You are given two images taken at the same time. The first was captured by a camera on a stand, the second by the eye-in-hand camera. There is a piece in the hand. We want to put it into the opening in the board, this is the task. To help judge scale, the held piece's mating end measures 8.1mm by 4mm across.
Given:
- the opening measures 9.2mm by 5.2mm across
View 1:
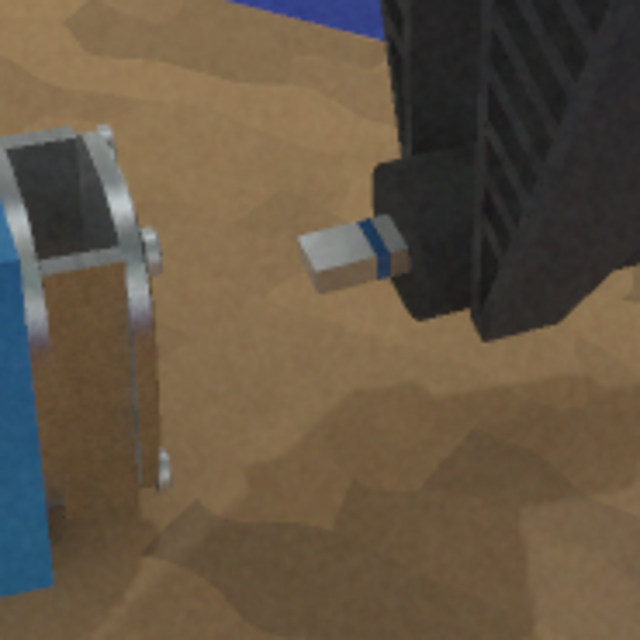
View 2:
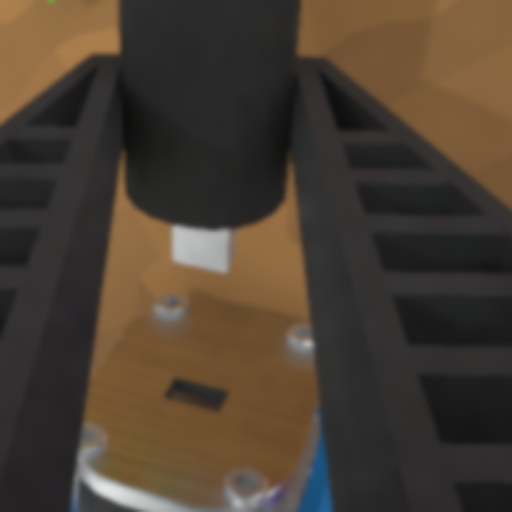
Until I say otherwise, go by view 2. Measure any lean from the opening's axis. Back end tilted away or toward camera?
toward

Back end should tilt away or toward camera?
away

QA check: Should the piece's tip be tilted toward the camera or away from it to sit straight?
The tip should be tilted 5° toward the camera.

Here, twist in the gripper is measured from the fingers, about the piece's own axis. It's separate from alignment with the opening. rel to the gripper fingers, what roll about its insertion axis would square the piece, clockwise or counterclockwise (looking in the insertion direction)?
counterclockwise

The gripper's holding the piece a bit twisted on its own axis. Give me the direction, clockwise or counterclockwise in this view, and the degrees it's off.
Clockwise, 18°

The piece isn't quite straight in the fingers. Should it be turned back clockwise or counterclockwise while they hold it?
It should be turned back counterclockwise, 18 degrees.
